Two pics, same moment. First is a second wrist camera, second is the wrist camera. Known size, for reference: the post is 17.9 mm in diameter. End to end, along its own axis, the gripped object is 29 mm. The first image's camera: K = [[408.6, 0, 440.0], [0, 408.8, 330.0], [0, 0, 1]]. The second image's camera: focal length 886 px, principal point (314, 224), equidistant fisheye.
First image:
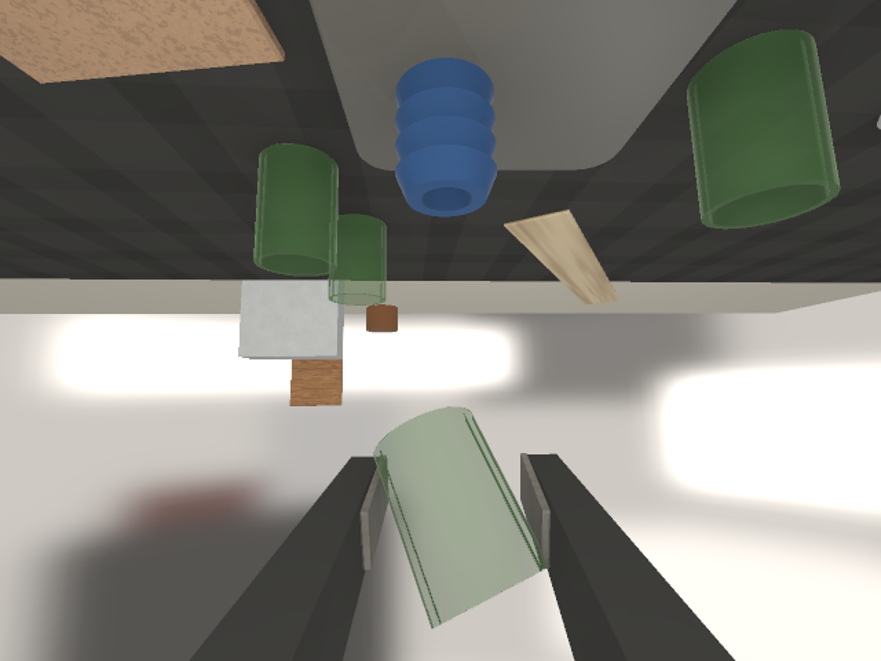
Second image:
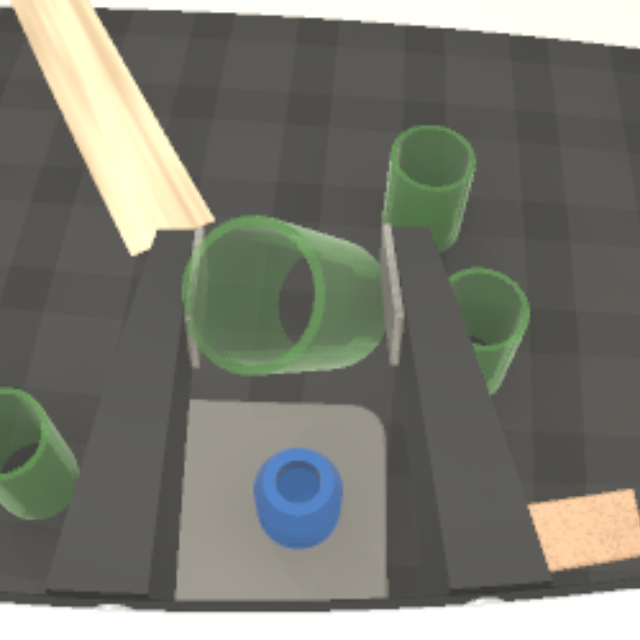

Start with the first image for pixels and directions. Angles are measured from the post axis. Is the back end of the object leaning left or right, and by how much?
Right, 22°
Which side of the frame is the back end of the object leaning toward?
Right
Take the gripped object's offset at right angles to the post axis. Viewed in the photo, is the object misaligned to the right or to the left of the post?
Left
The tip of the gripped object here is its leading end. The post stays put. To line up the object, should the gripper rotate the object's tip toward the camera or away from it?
Rotate the tip 28° toward the camera.
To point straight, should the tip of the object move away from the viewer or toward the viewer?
toward
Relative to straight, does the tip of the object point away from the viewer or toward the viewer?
away
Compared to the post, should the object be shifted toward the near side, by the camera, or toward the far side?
Toward the near side, 16.6 mm.
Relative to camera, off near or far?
Far
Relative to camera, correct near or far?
Near
